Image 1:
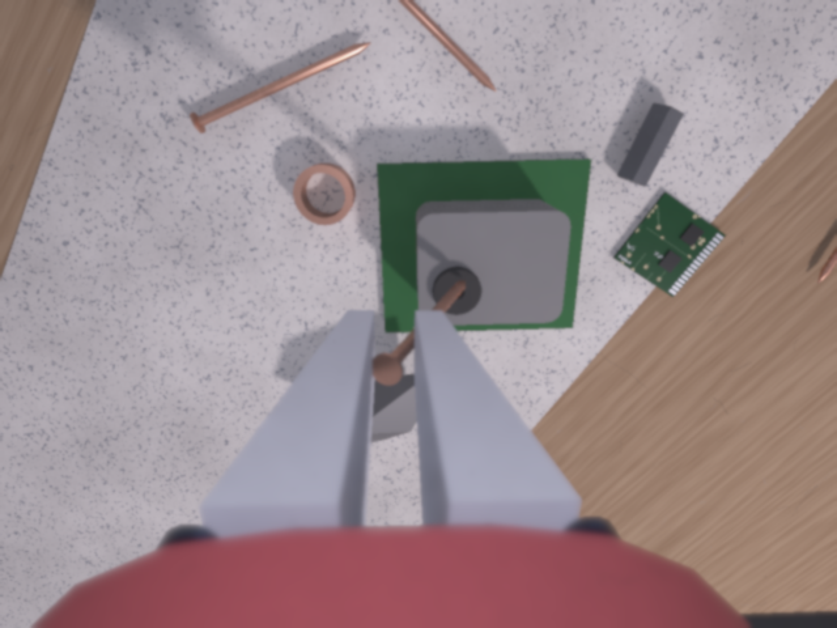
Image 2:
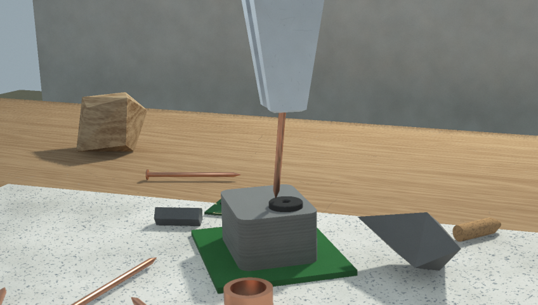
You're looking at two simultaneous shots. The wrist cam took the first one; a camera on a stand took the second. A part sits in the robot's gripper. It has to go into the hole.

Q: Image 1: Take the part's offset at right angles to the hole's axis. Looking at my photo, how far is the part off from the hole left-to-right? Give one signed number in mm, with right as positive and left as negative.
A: +3.9 mm
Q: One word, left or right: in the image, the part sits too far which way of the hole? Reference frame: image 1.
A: right
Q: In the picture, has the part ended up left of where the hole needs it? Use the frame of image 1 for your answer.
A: No
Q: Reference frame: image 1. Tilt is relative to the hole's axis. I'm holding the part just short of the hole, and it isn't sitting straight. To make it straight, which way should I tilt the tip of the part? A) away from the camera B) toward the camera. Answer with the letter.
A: B
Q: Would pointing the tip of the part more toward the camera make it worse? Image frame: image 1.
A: No
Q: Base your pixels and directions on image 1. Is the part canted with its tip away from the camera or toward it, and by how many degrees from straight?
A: Tip away from the camera, 7°
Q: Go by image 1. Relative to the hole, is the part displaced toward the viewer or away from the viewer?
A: Toward the viewer
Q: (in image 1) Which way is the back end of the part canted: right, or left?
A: It's canted left.
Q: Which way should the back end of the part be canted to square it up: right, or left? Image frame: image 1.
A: It should be canted right.
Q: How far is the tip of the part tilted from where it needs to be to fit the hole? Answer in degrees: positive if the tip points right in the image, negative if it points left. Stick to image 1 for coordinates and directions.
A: +19°
